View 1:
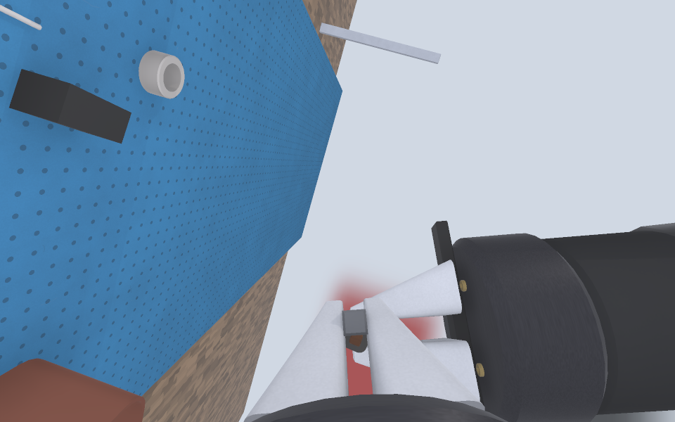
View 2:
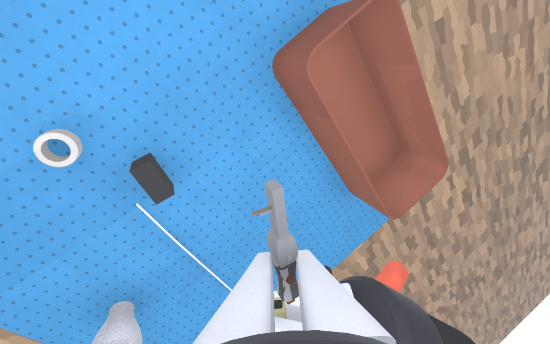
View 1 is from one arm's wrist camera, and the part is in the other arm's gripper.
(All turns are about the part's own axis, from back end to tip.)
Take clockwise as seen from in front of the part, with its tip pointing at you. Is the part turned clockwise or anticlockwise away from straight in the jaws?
clockwise
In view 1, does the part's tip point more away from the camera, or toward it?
toward
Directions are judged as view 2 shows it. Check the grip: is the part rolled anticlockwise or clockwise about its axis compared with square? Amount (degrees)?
anticlockwise, 25 degrees
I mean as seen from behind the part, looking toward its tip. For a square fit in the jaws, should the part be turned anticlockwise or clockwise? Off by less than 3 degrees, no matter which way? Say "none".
clockwise
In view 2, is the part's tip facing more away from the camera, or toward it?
away
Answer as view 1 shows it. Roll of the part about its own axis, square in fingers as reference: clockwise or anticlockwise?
clockwise
